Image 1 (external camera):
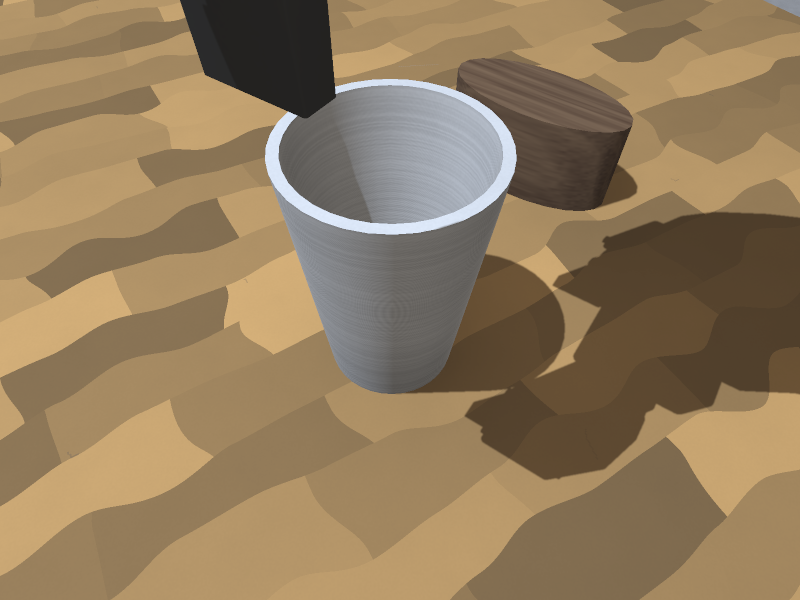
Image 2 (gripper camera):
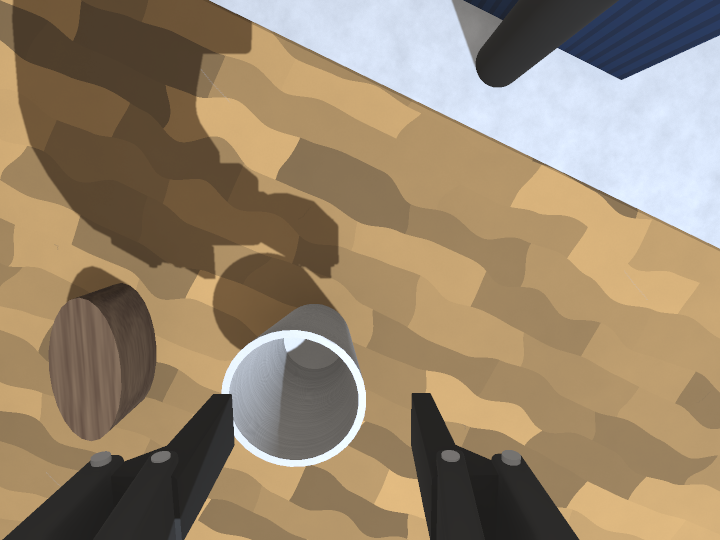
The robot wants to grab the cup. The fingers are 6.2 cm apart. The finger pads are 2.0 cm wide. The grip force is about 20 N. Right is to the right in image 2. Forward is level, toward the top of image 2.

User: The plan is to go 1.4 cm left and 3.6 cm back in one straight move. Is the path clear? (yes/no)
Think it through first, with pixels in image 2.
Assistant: Path of the gripper's tip: [322, 419] to [284, 512]
Height above the table: 14.1 cm to 14.1 cm
Nothing is in the way.
Answer: yes
